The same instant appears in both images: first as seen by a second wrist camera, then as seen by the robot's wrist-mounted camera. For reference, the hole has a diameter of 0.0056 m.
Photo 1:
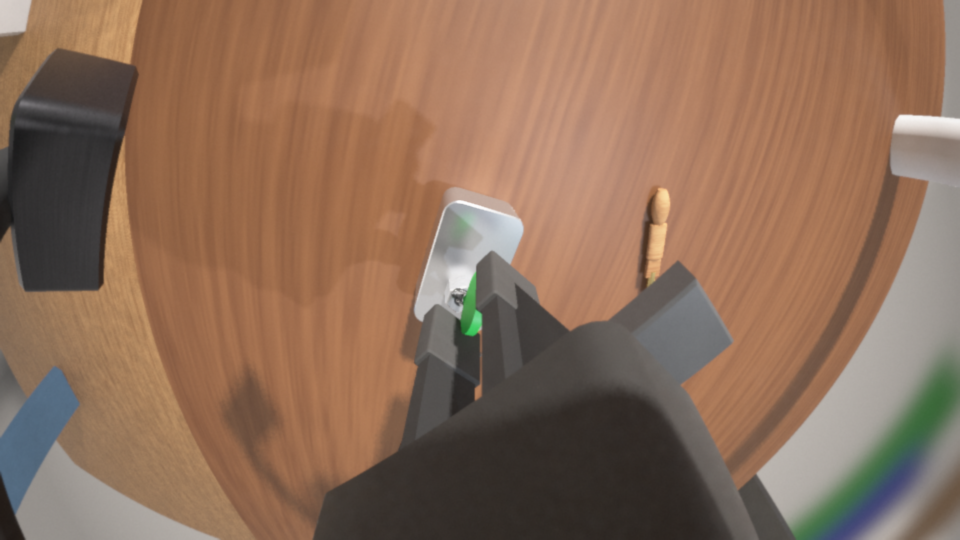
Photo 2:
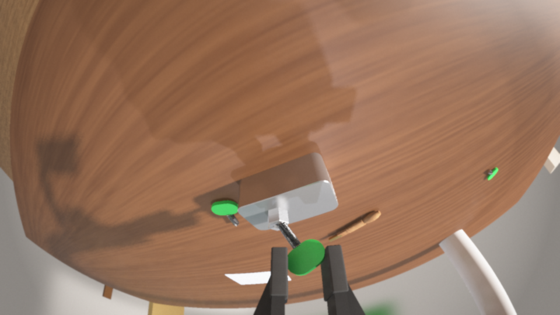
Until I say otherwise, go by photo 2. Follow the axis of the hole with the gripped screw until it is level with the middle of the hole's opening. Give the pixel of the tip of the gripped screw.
[281, 223]
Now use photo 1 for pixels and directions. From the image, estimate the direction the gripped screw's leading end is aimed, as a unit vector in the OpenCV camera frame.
[-0.28, -0.05, 0.96]
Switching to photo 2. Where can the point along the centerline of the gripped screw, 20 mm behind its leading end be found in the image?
[302, 252]
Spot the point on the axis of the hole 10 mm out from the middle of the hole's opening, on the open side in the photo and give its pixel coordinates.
[279, 242]
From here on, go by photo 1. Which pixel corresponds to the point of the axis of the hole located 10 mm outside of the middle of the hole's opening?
[463, 315]
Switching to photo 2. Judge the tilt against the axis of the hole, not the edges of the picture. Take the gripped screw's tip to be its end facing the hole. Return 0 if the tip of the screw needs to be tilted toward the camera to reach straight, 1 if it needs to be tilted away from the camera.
0
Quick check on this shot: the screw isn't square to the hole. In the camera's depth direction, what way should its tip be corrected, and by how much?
Toward the camera, 7.6°
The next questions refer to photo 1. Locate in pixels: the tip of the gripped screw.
[458, 294]
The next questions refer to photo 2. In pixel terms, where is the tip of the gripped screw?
[281, 224]
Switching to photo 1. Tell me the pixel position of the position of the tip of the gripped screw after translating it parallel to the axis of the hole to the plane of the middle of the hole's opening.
[457, 292]
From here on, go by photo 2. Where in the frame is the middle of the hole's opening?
[278, 226]
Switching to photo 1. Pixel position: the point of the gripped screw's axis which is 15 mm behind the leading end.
[468, 299]
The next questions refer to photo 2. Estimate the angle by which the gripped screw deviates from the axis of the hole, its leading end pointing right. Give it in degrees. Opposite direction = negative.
-24.9
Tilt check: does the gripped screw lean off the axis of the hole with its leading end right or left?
left
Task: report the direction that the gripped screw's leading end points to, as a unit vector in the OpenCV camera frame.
[-0.48, -0.48, 0.73]
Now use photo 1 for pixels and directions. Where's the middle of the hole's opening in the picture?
[461, 300]
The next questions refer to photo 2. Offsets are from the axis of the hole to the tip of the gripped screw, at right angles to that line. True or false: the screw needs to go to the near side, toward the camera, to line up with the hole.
False
